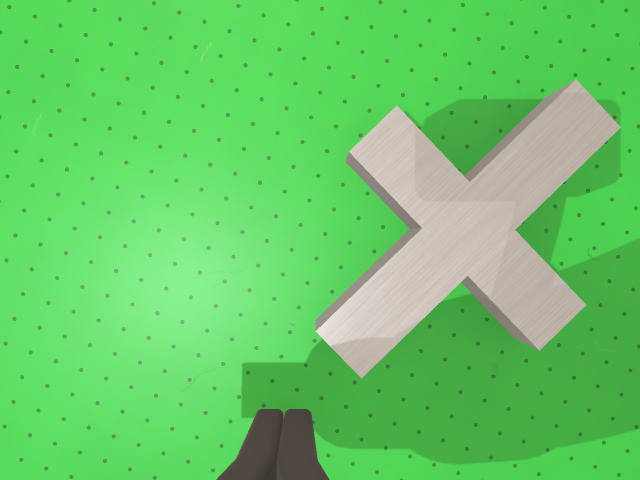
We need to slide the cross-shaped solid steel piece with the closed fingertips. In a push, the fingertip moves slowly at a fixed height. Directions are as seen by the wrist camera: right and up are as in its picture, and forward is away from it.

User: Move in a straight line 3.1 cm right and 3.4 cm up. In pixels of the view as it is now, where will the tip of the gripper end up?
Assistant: (369, 331)

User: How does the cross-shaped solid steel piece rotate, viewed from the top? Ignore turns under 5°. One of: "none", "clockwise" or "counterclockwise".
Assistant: none

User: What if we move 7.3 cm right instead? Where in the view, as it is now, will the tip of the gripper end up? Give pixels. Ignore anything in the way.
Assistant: (485, 427)
